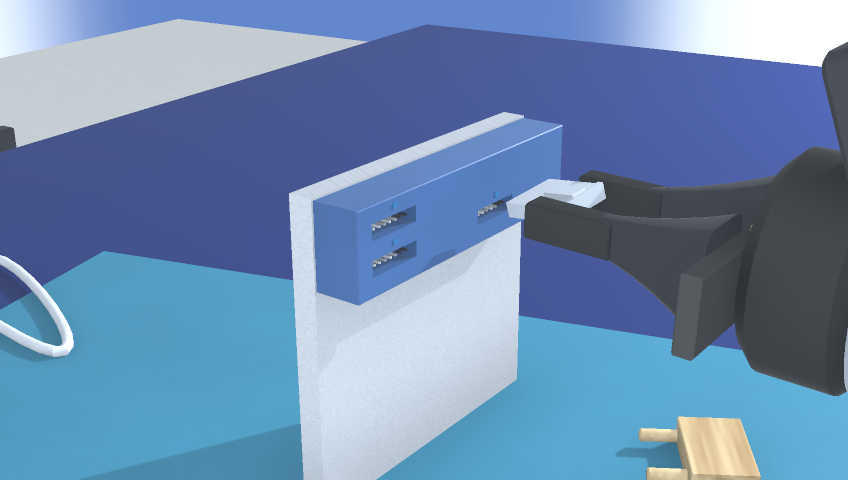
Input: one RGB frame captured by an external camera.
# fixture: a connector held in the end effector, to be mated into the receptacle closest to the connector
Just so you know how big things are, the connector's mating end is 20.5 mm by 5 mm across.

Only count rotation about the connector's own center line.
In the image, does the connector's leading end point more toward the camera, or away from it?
Away
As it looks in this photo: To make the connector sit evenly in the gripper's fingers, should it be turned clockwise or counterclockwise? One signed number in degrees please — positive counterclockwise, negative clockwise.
-8
